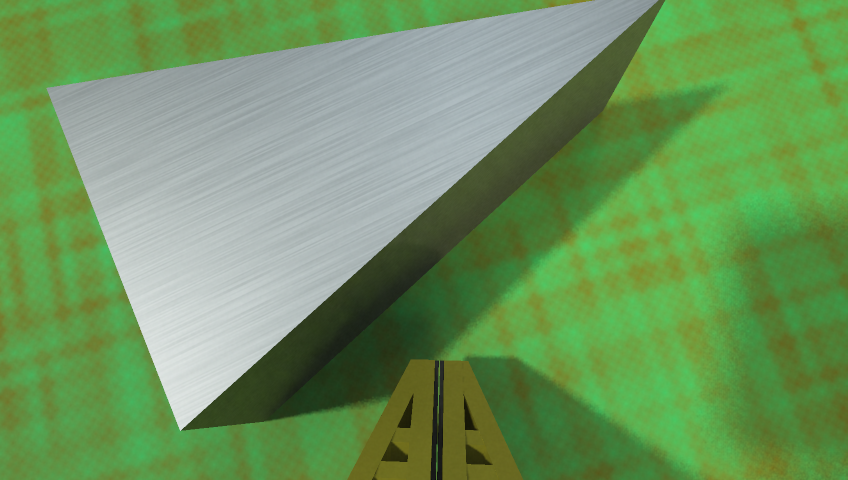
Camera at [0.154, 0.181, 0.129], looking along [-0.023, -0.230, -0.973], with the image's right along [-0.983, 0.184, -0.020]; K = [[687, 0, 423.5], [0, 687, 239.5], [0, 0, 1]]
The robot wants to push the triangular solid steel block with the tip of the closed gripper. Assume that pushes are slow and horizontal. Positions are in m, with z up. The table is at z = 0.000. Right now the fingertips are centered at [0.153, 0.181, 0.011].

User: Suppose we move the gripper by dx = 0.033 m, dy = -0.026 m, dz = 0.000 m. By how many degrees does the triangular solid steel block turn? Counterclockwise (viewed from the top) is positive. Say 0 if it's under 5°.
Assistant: -39

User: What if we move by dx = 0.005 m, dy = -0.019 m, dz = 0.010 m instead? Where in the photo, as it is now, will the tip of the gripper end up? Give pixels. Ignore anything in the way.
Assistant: [385, 284]

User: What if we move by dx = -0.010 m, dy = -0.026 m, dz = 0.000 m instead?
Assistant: [464, 241]
